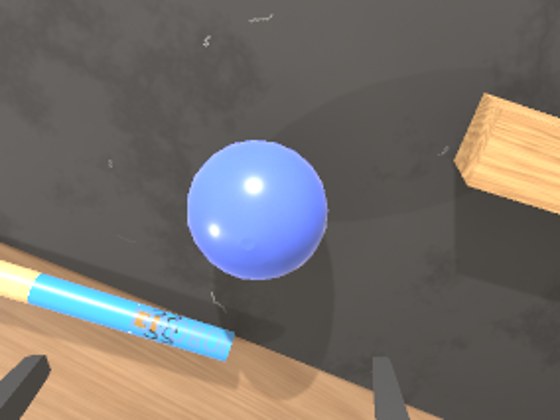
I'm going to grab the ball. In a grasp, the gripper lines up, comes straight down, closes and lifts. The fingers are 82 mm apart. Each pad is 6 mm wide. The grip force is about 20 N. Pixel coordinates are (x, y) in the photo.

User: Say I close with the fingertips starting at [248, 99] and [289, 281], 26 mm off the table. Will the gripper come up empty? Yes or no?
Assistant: No
